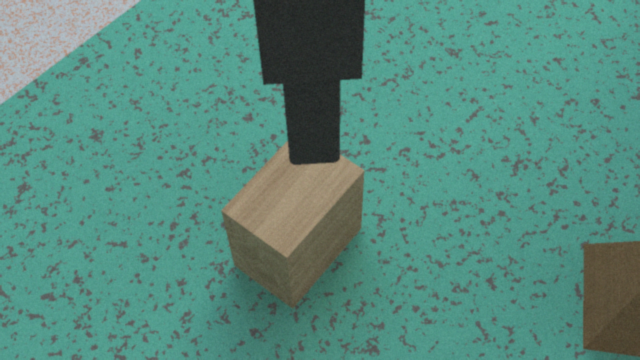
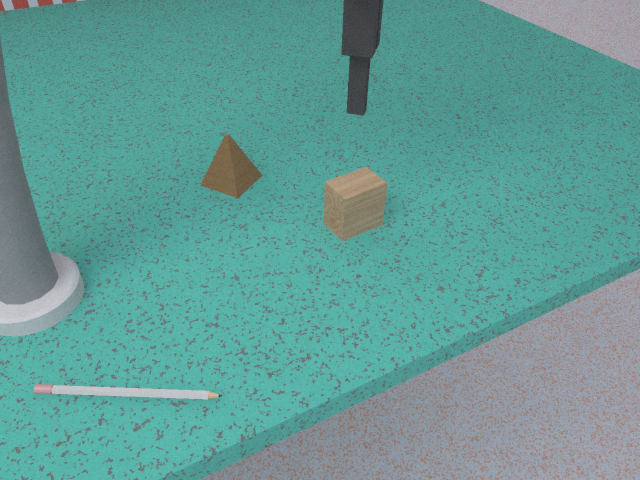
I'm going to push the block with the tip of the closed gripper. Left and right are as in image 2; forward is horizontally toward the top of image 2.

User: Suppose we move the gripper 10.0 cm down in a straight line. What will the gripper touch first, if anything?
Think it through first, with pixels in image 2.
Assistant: Path of the gripper's tip: (356, 111) to (350, 194)
Height above the table: 12.3 cm to 2.3 cm
After 6.9 cm, a finger hits the block at (356, 170).
Answer: The block
